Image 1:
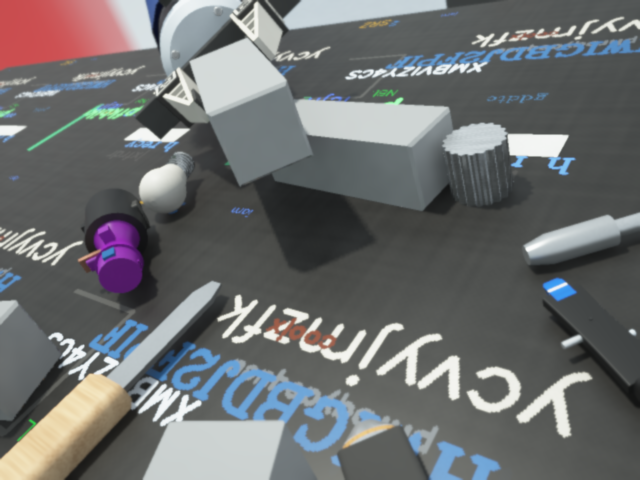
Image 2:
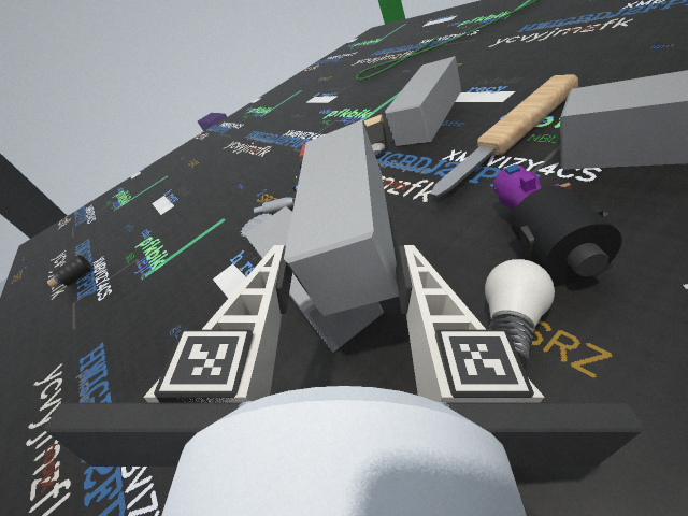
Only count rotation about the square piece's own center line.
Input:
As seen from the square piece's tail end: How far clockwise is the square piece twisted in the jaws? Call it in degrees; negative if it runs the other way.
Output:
-22

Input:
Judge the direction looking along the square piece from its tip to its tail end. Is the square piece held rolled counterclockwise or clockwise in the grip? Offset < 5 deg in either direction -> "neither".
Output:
clockwise

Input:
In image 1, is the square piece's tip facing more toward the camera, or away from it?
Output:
toward

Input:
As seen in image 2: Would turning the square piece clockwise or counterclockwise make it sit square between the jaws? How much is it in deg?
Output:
22 deg clockwise
